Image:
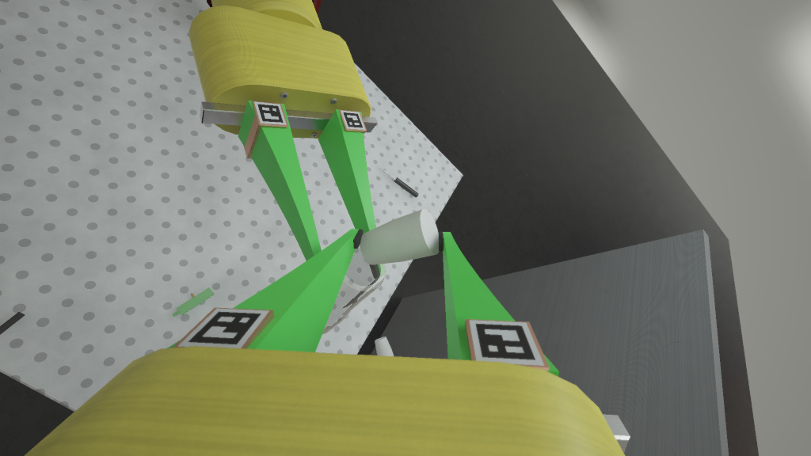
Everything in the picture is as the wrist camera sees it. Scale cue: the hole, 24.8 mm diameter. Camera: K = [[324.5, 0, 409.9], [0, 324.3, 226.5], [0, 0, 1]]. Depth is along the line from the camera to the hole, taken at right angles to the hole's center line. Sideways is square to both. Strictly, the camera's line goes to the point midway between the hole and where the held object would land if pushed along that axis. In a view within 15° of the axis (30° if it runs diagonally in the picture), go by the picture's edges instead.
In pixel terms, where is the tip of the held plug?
[369, 248]
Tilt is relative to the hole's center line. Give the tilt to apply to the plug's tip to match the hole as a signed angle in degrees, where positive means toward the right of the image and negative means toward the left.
+27°
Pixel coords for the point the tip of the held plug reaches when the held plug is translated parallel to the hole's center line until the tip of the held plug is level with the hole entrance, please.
[363, 254]
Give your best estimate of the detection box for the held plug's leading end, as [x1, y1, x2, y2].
[359, 233, 378, 264]
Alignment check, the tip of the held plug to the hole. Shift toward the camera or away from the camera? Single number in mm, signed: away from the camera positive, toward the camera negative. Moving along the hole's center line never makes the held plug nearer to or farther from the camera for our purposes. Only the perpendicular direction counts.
-7
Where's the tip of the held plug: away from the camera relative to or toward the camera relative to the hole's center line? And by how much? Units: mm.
Away, 7 mm
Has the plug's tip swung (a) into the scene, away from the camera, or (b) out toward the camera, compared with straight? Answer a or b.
b
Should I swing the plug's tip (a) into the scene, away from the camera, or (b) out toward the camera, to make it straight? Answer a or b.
a
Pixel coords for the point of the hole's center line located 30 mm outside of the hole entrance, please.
[384, 243]
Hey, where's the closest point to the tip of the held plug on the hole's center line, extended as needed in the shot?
[367, 260]
